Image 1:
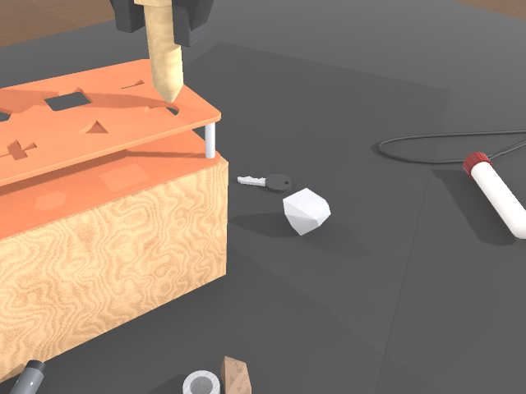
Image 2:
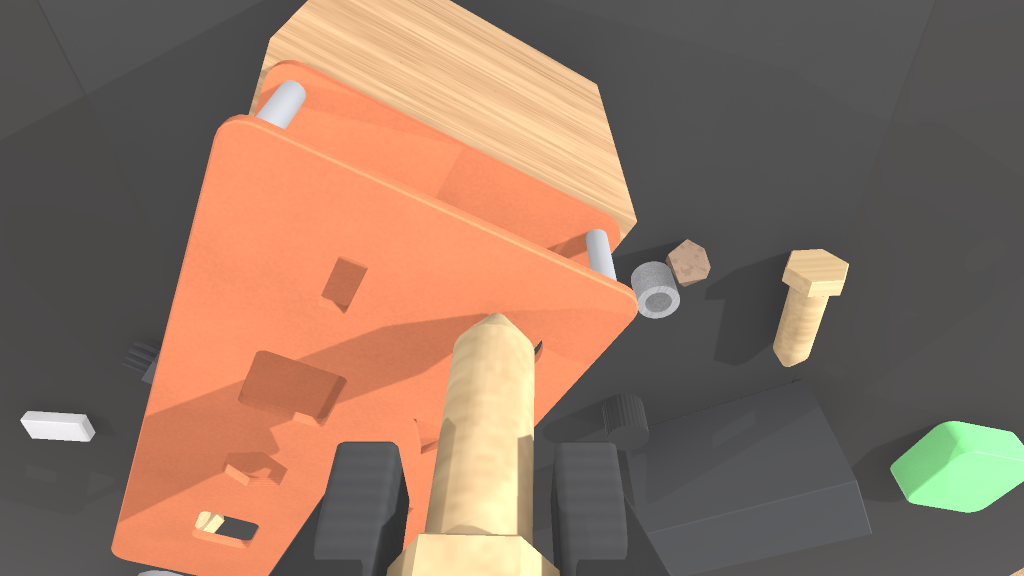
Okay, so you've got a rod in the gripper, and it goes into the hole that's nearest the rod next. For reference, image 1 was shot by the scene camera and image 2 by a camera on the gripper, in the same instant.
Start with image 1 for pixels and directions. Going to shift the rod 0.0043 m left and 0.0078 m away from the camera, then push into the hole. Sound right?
Not yet. That move goes the wrong way. Shift the rod 0.0043 m left and 0.0078 m towards the camera. Then guide it straight in.
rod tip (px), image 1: (169, 100)
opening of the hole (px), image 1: (161, 110)
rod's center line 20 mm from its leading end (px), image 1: (166, 63)
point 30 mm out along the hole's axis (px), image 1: (157, 52)
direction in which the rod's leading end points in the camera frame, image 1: [-0.02, 0.80, 0.60]
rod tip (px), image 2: (496, 320)
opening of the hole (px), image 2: (501, 347)
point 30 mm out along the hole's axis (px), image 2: (499, 473)
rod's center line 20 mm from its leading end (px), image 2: (490, 399)
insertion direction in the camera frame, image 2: [0.00, -0.64, 0.77]
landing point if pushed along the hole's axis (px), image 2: (496, 316)
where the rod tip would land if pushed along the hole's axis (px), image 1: (169, 103)
